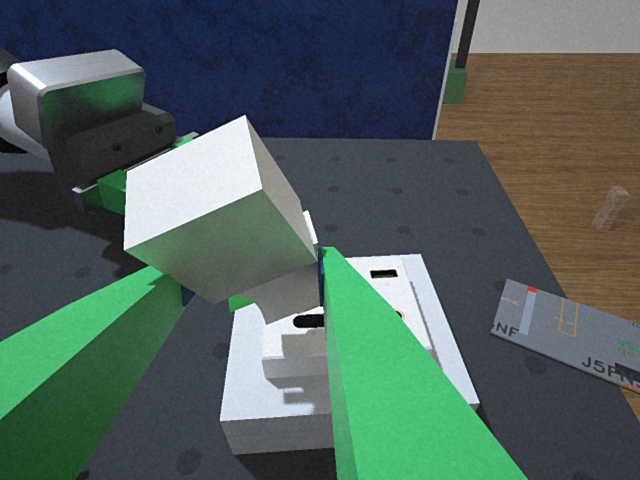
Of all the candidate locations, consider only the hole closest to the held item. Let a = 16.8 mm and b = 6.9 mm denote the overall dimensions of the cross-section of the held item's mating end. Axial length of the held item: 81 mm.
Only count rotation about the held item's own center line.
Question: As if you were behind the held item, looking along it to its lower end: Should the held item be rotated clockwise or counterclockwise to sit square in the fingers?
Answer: Clockwise

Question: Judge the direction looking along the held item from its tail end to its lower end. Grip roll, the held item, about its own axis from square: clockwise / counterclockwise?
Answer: Counterclockwise

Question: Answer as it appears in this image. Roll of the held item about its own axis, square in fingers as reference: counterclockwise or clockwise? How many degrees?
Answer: Counterclockwise, 14.9°

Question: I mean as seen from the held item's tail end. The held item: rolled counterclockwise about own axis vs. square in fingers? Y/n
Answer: Yes
